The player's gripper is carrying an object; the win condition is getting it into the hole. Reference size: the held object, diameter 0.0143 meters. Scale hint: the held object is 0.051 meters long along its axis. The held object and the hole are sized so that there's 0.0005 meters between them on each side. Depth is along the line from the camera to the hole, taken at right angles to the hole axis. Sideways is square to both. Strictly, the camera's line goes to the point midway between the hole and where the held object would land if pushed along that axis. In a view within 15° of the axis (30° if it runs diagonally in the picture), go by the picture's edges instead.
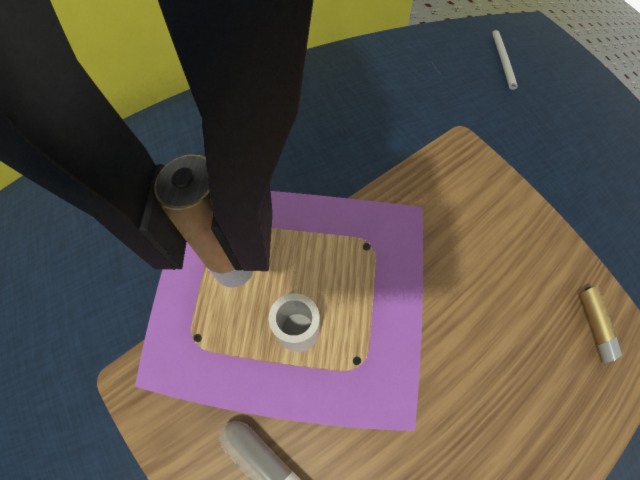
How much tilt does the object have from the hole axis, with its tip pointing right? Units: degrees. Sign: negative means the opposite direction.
0
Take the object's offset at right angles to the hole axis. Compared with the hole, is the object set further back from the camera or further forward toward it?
Further back
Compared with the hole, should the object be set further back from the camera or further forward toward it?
Further forward
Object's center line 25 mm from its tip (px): [213, 233]
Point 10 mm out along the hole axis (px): [292, 311]
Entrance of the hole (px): [294, 317]
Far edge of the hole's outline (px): [286, 302]
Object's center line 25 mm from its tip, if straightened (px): [213, 233]
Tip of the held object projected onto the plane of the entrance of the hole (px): [253, 300]
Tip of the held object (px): [233, 267]
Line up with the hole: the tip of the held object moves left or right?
Right
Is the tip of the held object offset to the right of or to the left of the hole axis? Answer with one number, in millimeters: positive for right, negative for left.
-12.2
